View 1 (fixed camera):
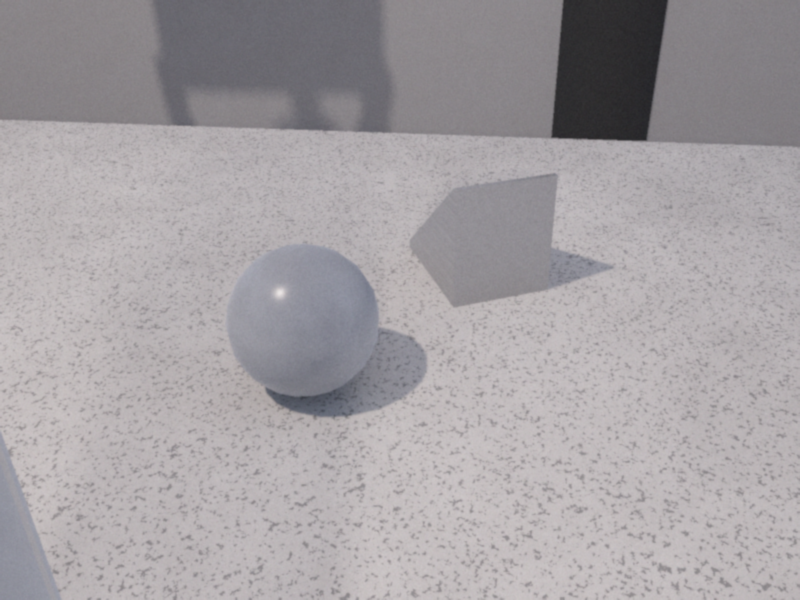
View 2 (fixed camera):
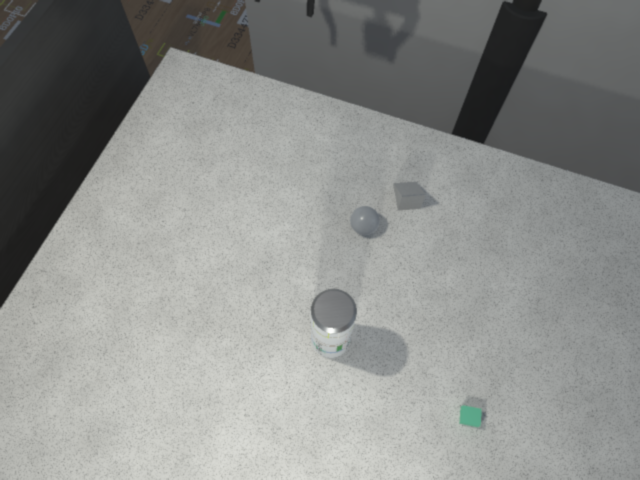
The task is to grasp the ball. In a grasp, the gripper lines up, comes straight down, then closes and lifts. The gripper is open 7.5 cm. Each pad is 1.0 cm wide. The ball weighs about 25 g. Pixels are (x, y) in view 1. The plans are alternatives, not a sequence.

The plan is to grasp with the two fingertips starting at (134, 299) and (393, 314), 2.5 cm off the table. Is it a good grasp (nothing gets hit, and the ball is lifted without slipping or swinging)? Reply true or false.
true

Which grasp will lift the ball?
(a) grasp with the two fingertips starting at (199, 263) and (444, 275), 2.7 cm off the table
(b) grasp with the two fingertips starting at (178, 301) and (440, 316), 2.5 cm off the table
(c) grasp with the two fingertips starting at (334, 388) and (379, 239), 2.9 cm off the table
(b)

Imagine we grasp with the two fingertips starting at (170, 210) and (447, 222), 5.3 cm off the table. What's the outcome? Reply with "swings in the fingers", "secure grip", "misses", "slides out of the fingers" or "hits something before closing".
misses
